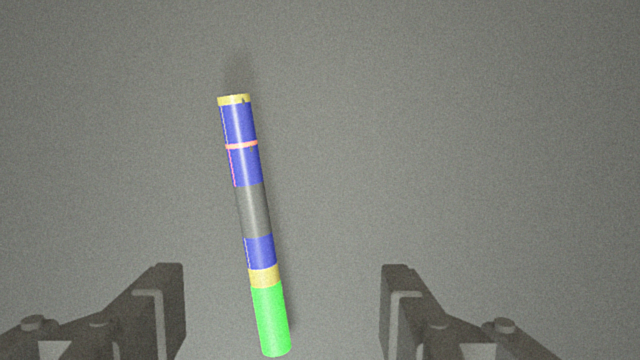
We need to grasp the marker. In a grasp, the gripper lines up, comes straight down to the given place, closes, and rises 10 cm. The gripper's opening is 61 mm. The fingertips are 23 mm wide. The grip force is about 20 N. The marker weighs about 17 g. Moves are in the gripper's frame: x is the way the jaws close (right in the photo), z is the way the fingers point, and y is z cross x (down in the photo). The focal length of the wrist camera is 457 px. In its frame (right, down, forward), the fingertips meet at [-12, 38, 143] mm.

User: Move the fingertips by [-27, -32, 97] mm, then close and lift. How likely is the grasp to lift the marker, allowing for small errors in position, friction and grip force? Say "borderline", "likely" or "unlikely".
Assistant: borderline
